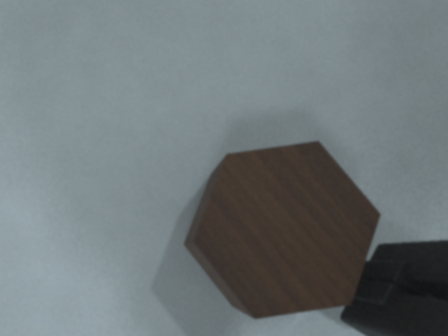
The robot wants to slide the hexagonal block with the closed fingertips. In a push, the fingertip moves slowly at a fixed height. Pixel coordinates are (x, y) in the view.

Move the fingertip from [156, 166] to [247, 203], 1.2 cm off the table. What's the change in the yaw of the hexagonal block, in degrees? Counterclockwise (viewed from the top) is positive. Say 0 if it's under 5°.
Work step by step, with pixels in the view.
In the view, it goes mostly right.
The center of mass is at [271, 231]. Projected to the push's height, it's at [265, 232].
The push's line passes above the center of mass.
Pushing right, above the center of mass, turns it clockwise.
Answer: -15
